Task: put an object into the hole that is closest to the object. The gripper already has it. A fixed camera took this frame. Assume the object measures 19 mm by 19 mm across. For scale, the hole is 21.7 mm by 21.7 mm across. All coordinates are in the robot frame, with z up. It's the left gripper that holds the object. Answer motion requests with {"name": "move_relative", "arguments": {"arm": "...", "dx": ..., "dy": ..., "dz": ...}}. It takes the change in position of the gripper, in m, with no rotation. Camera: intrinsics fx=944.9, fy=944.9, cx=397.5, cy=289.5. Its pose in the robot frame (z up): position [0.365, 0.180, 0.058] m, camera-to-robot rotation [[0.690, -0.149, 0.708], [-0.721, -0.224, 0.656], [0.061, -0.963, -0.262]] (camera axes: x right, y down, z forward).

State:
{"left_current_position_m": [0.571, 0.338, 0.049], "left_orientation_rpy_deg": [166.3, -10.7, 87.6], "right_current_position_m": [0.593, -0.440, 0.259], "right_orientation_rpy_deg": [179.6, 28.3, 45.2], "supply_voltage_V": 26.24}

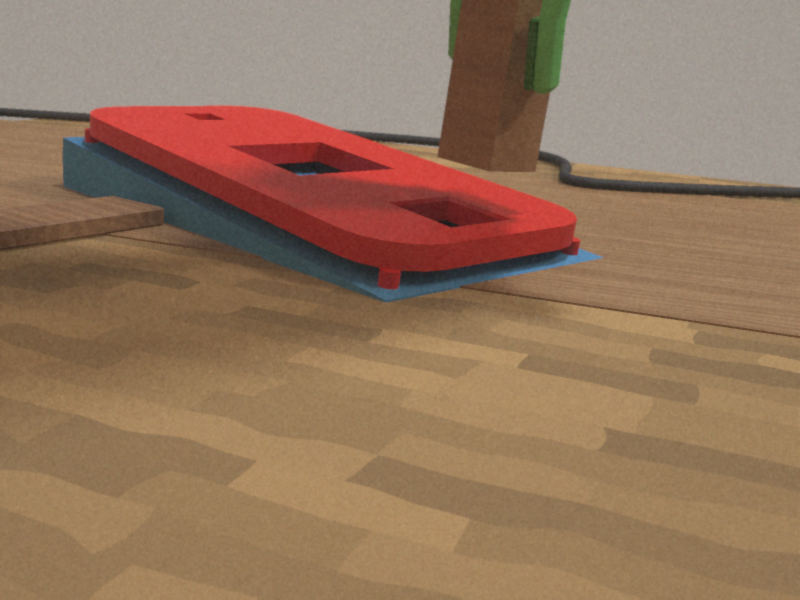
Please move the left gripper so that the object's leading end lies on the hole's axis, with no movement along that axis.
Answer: {"name": "move_relative", "arguments": {"arm": "left", "dx": -0.012, "dy": 0.001, "dz": 0.000}}
